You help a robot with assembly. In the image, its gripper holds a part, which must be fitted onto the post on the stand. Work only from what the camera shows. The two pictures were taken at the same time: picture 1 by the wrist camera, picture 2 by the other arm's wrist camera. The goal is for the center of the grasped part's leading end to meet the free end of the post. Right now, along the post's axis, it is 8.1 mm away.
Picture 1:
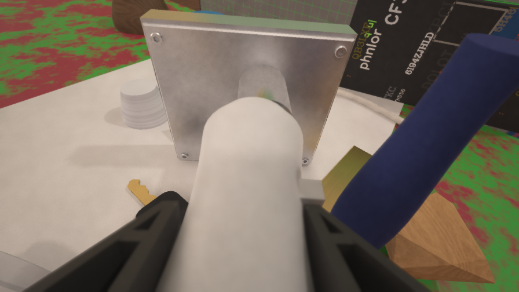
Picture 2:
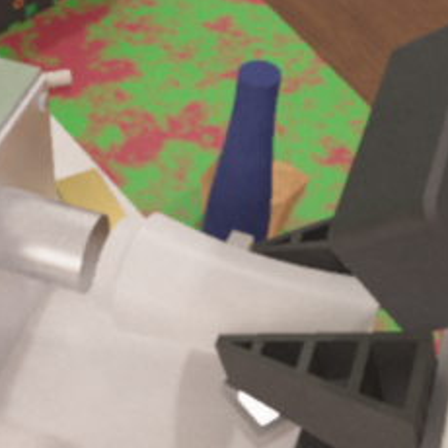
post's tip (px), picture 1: [264, 124]
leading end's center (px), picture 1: [254, 130]
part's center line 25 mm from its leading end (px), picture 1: [249, 179]
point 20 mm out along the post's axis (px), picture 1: [265, 158]
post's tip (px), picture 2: [94, 254]
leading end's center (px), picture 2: [114, 264]
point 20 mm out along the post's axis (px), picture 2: [156, 272]
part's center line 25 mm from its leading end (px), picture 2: [192, 290]
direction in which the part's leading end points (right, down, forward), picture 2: [-0.91, -0.32, 0.28]
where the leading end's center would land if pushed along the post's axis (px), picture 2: [88, 257]
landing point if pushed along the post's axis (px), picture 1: [254, 117]
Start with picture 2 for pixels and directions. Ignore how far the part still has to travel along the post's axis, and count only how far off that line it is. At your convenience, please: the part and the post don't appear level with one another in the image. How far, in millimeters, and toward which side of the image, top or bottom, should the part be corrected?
Toward the top, 1 mm
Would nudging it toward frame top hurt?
No
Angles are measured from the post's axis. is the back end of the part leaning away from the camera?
no
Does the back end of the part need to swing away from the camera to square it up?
Yes
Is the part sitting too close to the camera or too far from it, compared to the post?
Too close
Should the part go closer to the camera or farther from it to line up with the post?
Farther
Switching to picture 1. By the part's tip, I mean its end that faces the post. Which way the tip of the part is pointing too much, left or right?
It points too much to the right.
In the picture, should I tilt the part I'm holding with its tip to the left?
Yes
